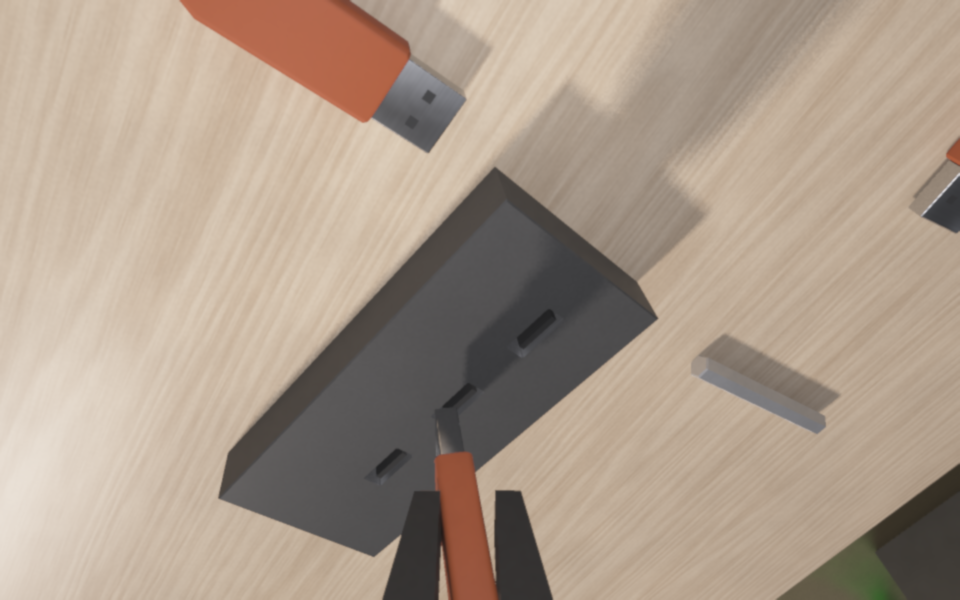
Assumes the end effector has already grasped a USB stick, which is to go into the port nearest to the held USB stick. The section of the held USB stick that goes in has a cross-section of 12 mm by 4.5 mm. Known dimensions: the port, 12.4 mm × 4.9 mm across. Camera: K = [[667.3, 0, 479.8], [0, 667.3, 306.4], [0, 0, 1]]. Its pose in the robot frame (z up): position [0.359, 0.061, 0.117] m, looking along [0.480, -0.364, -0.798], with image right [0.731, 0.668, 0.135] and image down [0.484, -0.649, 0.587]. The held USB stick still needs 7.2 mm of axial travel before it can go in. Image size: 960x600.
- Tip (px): (445, 426)
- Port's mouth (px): (457, 404)
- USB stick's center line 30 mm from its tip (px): (466, 561)
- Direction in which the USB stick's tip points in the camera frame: [-0.16, -0.64, 0.76]
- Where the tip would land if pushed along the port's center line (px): (442, 402)

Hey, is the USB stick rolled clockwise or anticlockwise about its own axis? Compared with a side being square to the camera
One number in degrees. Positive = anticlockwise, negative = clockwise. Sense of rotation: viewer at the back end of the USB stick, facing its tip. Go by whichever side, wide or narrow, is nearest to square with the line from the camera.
-5.3

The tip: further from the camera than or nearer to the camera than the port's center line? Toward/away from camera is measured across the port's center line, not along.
Nearer

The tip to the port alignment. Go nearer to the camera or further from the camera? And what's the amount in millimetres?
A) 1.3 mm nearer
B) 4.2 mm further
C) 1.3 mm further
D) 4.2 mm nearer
C

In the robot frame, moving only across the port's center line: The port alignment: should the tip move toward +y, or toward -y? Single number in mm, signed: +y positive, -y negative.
+1.3

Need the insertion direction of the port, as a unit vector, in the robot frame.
[0.00, 0.00, -1.00]

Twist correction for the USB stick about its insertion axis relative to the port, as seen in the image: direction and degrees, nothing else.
clockwise 41.3°

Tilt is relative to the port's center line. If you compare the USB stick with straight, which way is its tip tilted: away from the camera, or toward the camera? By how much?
Toward the camera, 3.8 degrees

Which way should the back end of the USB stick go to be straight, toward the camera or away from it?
Toward the camera, by 3.8°.

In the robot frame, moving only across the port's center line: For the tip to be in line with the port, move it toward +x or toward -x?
+x

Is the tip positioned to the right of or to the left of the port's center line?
Left

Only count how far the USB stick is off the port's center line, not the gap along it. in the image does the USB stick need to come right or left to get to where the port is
right

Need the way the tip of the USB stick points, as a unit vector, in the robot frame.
[-0.06, 0.03, -1.00]

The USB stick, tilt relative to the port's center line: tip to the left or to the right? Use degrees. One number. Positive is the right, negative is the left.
-0.9

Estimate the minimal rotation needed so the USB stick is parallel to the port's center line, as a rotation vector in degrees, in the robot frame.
[-2, -3, 0]
